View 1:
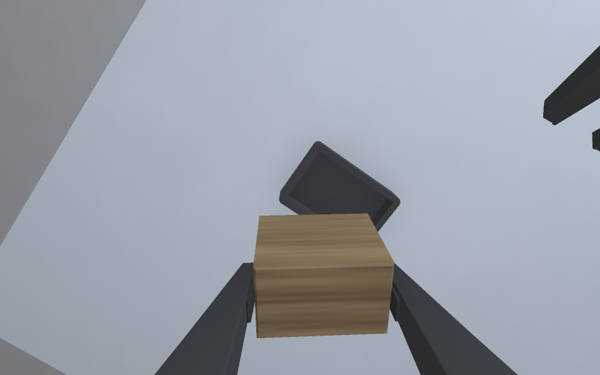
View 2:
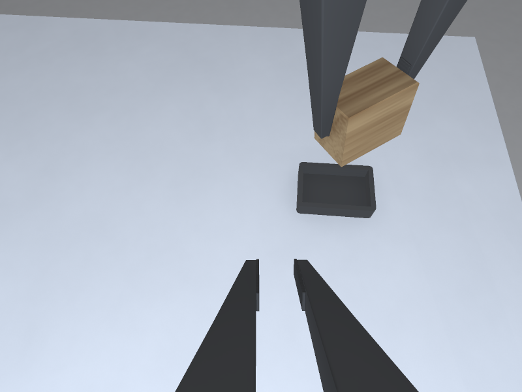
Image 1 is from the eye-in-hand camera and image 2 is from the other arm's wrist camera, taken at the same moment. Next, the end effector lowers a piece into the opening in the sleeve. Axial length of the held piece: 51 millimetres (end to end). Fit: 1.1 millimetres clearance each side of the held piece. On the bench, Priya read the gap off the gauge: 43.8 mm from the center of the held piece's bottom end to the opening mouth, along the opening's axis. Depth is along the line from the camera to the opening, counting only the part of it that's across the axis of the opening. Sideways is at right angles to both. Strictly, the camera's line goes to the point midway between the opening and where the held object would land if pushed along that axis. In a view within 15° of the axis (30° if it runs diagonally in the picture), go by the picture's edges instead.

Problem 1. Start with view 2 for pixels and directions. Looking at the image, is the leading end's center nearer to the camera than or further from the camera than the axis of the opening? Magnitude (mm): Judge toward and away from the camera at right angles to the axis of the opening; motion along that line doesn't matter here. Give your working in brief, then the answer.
View 2: leading end at (356, 137), opening at (336, 185)
View 1: leading end at (313, 243), opening at (339, 200)
Let g be the gap along the axis, d the offset away from view 2's camera, and s the offset to the right in view 2
s ≈ 2.6 mm
In view 2 it looks 42.3 mm out along the axis: 0.52 g + 0.85 d - 0.01 s = 42.3
In view 1 it looks -22.6 mm across the axis (right is positive): -0.97 d - 0.25 s = -22.6
Solving: g = 44.4 mm, d = 22.6 mm
Answer: further, 22.6 mm

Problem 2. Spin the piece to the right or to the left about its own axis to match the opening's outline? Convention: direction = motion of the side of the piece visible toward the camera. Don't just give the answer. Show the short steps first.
Across its leading end, its midline runs from (343, 124) to (370, 150)
Matched to the opening, that would run from (355, 121) to (357, 153)
So it's rolled about 35° to the right
Answer: left
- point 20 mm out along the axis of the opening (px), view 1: (343, 210)
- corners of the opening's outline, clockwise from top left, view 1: (319, 151), (393, 202), (358, 247), (285, 199)
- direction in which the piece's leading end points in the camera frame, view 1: [-0.05, -0.35, 0.94]
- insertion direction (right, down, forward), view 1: [-0.01, -0.25, 0.97]
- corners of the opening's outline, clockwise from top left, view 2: (303, 165), (368, 169), (371, 206), (302, 201)
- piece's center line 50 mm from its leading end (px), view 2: (366, 86)
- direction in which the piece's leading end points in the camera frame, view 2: [0.12, 0.53, 0.84]
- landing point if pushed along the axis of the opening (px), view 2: (345, 166)
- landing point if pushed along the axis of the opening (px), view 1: (310, 217)
